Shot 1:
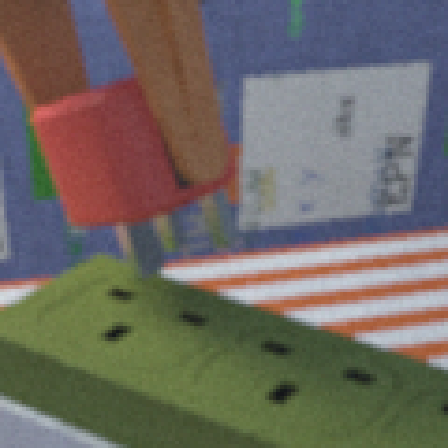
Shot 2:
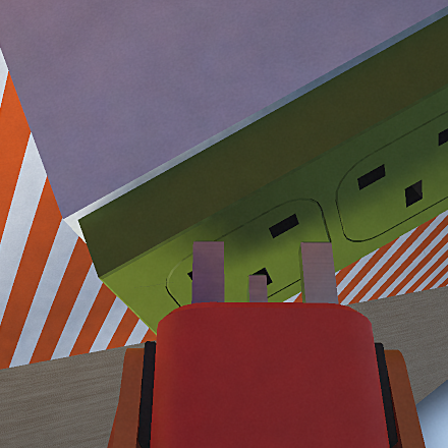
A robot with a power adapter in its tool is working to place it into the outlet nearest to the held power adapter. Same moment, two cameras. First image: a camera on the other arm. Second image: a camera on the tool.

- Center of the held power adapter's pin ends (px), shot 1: (174, 262)
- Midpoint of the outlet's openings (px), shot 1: (134, 320)
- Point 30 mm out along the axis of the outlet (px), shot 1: (135, 206)
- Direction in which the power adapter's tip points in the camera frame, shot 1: [0.31, 0.87, 0.38]
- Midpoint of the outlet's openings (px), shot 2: (253, 266)
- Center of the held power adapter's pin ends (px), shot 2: (258, 266)
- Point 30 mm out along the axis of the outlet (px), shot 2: (311, 368)
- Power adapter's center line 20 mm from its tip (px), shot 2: (262, 354)
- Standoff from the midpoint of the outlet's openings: 10.0 mm
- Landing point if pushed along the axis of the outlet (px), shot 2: (239, 233)
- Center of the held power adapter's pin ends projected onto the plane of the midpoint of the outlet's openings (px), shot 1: (172, 298)

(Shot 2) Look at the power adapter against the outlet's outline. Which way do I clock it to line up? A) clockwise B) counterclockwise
B

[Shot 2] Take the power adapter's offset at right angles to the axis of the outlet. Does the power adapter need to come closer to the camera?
No.

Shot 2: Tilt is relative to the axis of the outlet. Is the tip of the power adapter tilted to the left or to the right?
The tip is tilted to the right.

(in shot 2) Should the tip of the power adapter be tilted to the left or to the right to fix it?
The tip should be tilted to the left.

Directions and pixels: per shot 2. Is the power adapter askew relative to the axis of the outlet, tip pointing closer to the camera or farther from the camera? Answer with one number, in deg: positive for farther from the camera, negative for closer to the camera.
0

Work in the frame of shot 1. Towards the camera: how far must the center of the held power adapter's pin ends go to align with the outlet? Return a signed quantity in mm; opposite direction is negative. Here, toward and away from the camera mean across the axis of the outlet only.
+12.8
